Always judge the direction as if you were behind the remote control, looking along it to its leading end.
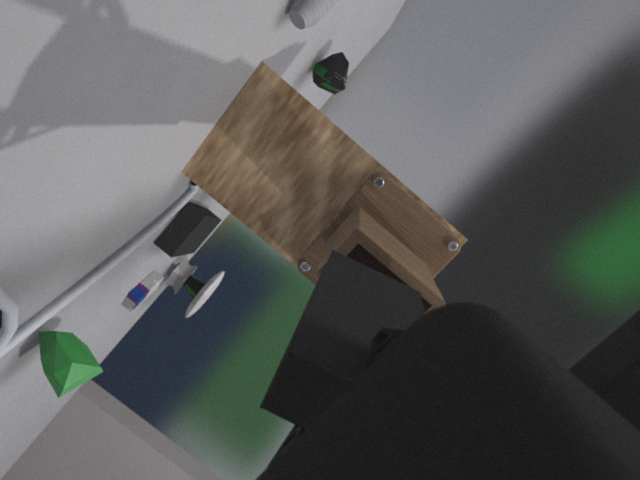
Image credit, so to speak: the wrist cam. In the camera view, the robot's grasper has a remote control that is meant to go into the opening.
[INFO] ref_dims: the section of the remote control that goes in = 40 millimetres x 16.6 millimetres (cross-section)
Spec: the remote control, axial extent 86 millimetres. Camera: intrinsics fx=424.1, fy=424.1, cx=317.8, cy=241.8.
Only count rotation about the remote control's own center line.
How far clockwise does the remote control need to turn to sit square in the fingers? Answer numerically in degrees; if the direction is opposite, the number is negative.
15.3
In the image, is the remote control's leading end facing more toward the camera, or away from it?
Away
